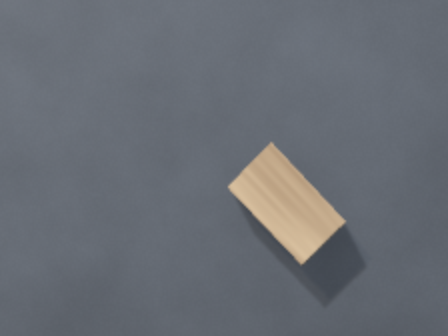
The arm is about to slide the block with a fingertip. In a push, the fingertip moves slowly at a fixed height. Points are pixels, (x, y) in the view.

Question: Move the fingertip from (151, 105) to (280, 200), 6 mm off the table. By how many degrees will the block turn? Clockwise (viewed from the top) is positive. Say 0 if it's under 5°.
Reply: 0
